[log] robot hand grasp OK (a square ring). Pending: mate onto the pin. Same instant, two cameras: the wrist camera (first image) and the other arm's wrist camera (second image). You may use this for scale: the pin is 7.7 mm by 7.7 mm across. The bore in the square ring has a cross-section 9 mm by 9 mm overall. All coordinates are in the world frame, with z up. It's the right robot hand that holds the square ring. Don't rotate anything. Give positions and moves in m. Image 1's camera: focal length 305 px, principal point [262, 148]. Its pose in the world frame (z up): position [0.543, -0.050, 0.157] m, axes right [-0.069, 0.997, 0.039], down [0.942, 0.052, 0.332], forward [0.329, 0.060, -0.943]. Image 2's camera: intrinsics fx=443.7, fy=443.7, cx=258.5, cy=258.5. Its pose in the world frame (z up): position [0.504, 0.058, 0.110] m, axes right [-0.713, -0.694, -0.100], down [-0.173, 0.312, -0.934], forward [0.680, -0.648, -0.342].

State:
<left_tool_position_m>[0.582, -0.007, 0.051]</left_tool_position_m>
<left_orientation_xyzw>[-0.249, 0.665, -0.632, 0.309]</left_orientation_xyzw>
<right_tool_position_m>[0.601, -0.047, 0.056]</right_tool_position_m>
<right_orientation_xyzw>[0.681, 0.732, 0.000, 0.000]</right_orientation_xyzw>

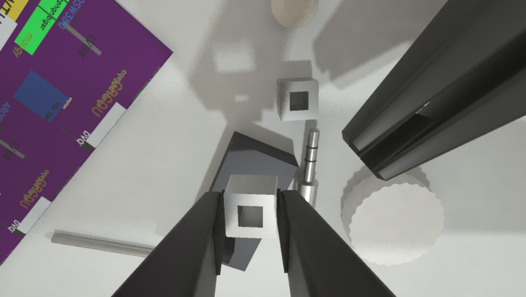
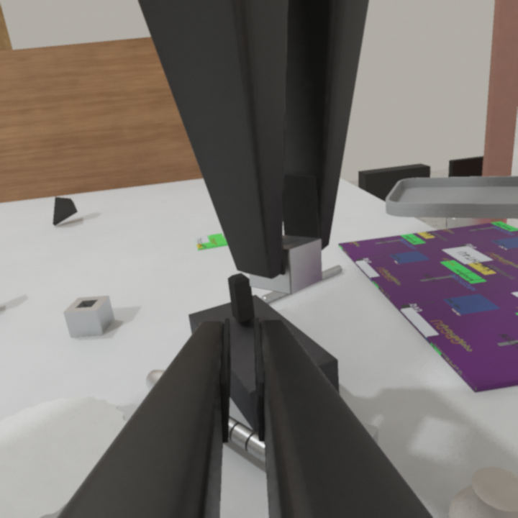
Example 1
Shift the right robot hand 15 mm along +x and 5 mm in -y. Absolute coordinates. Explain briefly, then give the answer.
Now at [0.601, -0.047, 0.056]
Move by [0.015, -0.005, 0.000]
x: 0.601 + 0.015 = 0.616
y: -0.047 - 0.005 = -0.052
z: 0.056 + 0.000 = 0.056
=> [0.616, -0.052, 0.056]
